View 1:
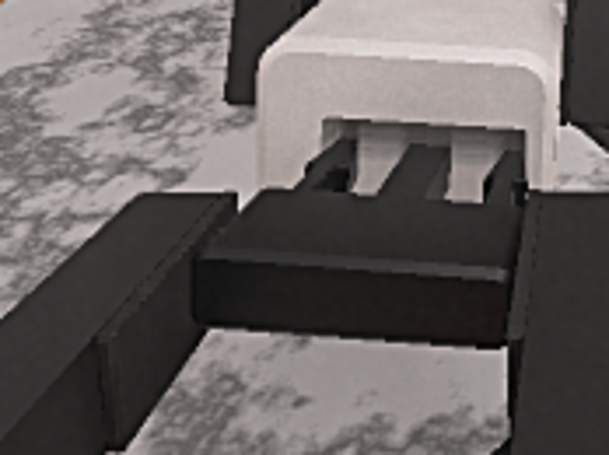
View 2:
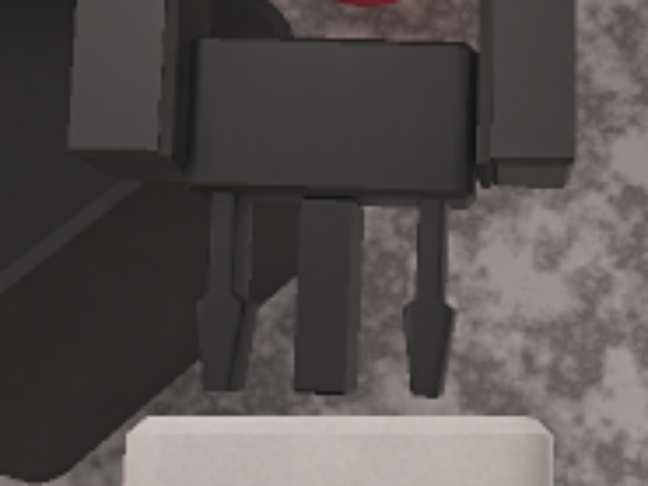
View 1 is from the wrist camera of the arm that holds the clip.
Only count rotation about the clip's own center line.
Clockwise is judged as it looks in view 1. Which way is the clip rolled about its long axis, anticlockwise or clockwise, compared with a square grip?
clockwise
